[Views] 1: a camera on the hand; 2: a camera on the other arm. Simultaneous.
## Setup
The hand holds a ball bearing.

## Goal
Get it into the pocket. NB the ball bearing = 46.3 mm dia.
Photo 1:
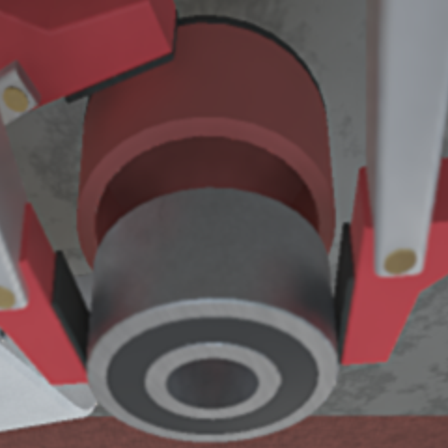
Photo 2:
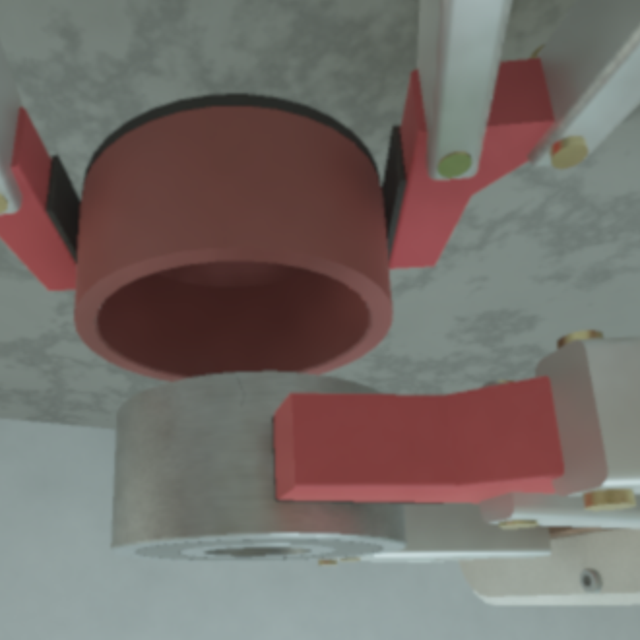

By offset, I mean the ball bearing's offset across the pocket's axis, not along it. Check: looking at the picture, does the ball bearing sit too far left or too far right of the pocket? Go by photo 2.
Too far right
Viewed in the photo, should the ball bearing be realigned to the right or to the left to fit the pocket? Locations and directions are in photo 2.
Left
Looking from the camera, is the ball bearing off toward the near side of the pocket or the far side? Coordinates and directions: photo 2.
Far side
